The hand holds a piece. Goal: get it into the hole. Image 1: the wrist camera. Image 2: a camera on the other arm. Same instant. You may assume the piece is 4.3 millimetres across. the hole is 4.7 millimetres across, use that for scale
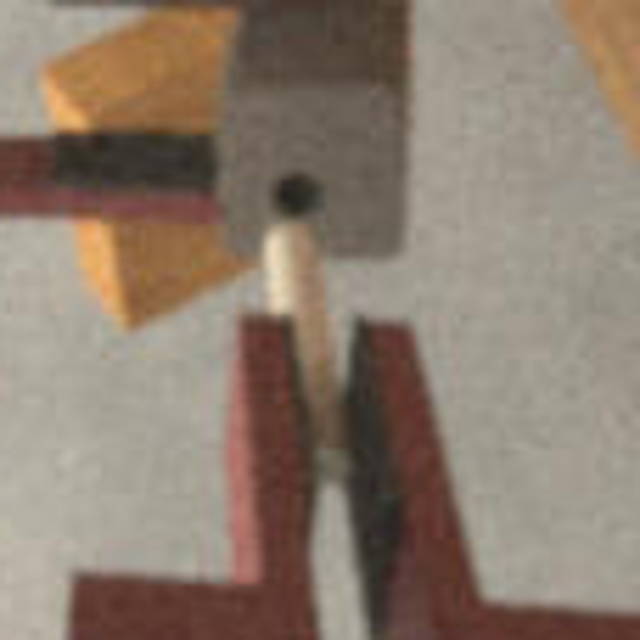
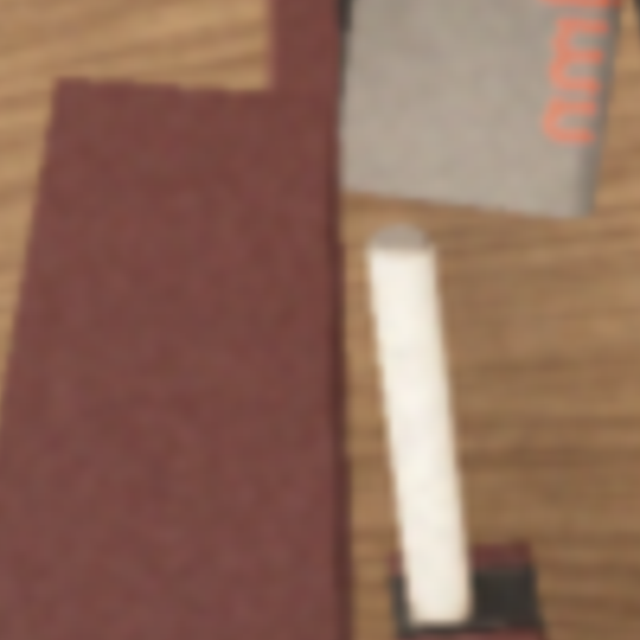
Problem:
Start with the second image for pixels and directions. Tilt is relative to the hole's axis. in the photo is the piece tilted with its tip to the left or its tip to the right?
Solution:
left
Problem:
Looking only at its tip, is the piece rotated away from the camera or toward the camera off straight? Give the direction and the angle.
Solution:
Toward the camera, 8°
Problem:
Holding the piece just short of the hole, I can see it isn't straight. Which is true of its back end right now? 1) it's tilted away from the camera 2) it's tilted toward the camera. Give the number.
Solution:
1
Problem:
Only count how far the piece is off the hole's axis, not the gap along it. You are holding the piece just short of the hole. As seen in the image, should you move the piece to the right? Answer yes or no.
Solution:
Yes
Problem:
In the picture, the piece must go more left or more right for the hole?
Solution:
More right
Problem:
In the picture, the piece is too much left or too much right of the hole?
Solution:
Too much left
